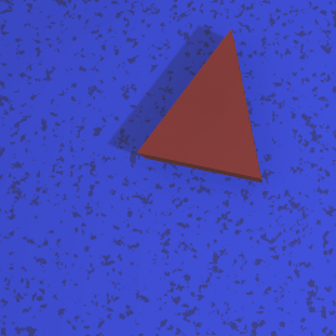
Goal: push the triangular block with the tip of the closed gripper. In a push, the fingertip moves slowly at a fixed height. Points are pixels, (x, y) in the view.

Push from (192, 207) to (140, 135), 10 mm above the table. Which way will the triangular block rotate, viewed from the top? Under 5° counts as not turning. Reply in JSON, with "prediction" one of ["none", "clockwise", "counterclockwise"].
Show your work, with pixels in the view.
In the view, it goes mostly up.
The center of mass is at (212, 122).
The push's line passes left of the center of mass.
Pushing up, left of the center of mass, turns it clockwise.
Answer: {"prediction": "clockwise"}
